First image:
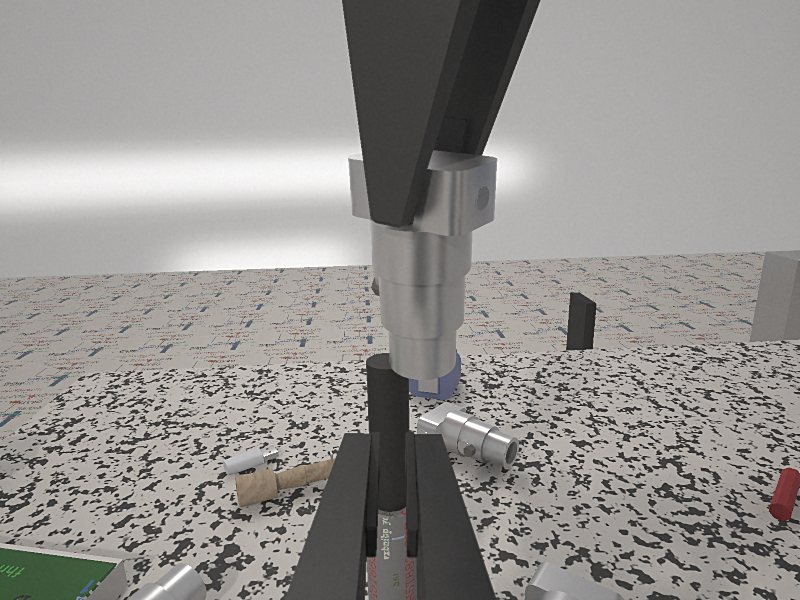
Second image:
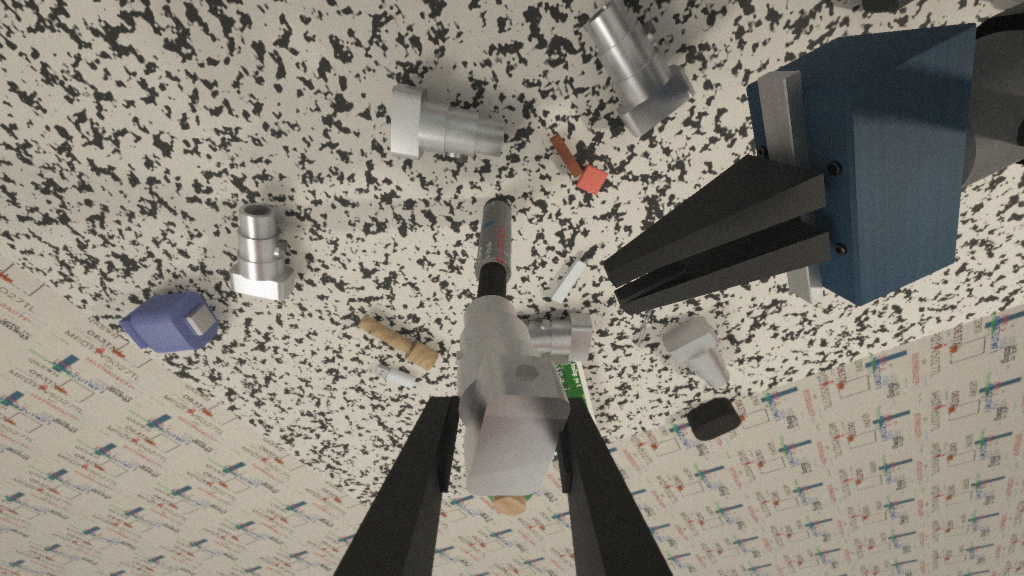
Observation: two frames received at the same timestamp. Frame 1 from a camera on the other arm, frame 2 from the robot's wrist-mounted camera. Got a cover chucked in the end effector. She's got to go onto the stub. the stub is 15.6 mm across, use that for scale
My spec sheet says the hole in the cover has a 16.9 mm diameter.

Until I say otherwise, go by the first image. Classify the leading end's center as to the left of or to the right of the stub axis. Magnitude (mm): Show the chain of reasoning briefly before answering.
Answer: Leading end at (422, 361), stub at (387, 360)
Gap along the axis ≈ 2.4 mm
Pushed straight on, it lands at (422, 368)
Its miss has a component of 35.3 px to the right
Scale that way ≈ 2.77 px/mm
Offset = 35.3 / 2.77 = 12.7 mm
Final answer: 12.7 mm right

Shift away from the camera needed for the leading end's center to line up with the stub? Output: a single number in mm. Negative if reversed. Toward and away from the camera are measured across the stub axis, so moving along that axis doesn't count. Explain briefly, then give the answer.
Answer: The first image: leading end at (422, 361), stub at (387, 360)
The second image: leading end at (489, 317), stub at (488, 339)
Let g be the gap along the axis, d the offset away from the first image's camera, and s the offset to the right in the first image
s ≈ 12.7 mm
In the first image it looks -0.8 mm out along the axis: 0.92 g + 0.38 d - 0.01 s = -0.8
In the second image it looks -0.1 mm across the axis (right is positive): -0.86 d - 0.51 s = -0.1
Solving: g = 2.3 mm, d = -7.4 mm
Final answer: 7.4

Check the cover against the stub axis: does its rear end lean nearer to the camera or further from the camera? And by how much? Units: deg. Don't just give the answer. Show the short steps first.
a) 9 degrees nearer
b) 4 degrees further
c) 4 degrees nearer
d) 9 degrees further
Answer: If it were straight, the cover would be seen about 67° from end-on
It's seen about 58° from end-on
Its rear end leans 67 - 58 = 9° nearer to the camera, so its leading end points further from the camera
Final answer: a
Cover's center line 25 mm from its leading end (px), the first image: (421, 297)
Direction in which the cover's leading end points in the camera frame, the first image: [0.03, 0.90, 0.43]
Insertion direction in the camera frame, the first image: [0.02, 0.96, 0.28]
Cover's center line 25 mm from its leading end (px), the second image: (496, 352)
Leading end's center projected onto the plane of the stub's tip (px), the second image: (490, 314)
